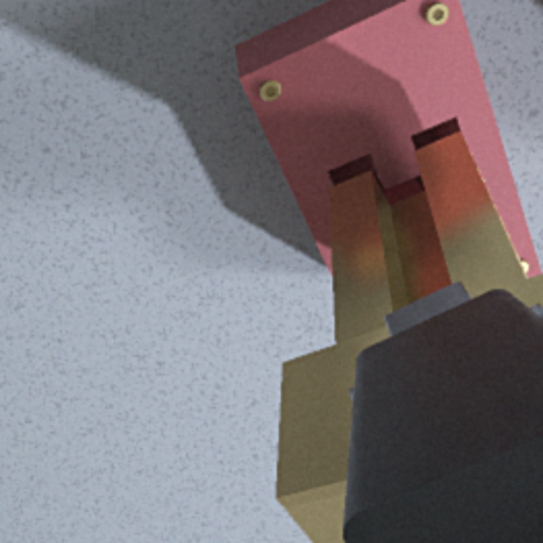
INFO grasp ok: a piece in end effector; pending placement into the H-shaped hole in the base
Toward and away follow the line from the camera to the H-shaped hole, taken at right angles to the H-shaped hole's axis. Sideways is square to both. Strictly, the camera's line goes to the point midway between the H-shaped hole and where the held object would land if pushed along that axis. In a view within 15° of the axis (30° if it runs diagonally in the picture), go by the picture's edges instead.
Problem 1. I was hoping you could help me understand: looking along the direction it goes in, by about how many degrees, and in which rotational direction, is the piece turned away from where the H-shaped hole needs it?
6° counterclockwise
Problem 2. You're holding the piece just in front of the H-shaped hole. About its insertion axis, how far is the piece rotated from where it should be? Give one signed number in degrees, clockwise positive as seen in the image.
-6°
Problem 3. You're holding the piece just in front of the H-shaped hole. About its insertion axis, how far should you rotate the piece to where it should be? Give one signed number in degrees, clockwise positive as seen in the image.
+6°
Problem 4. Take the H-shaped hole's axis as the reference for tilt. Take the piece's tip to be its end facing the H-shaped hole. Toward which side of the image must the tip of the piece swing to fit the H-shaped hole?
Left
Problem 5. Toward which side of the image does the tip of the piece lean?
Right
